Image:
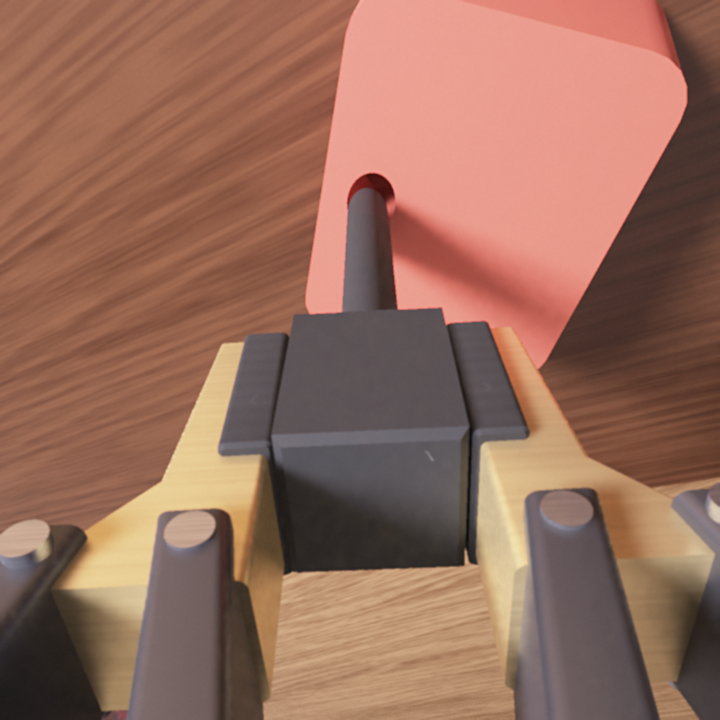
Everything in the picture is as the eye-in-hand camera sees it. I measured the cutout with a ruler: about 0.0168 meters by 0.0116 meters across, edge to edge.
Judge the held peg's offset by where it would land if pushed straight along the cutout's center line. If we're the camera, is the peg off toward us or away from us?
away from us
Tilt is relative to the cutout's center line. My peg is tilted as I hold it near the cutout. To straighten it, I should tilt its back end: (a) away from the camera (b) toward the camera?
a
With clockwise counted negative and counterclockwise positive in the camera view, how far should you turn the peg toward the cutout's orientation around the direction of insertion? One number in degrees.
-15°
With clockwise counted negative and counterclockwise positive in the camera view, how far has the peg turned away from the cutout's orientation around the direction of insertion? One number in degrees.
+15°
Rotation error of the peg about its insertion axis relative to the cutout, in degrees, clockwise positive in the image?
-15
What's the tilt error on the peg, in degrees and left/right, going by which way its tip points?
6° left
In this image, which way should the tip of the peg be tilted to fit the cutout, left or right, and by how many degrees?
Right, 6 degrees
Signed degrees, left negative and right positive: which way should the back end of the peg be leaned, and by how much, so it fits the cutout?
-6°
